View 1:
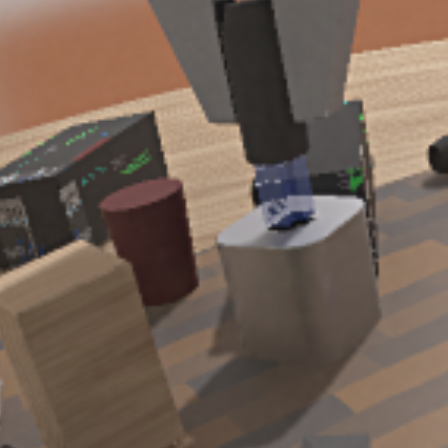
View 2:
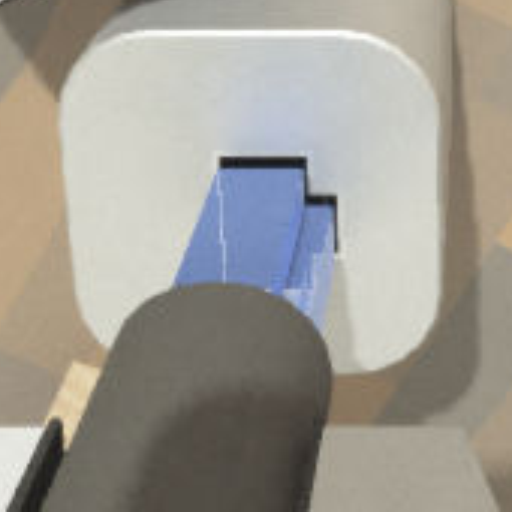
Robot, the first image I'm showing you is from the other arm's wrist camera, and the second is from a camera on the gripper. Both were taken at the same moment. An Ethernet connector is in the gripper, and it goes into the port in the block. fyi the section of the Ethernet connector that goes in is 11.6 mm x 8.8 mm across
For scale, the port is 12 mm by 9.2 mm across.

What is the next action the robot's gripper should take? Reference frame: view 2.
It's lined up and straight, so slide it straight in.
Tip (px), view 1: (290, 216)
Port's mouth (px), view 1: (291, 221)
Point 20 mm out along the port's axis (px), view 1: (275, 140)
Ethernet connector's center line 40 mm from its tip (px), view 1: (259, 49)
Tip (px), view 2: (264, 232)
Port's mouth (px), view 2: (266, 223)
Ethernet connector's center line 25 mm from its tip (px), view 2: (187, 496)
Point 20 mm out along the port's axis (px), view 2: (209, 414)
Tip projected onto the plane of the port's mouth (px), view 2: (267, 223)
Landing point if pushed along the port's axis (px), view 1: (291, 221)
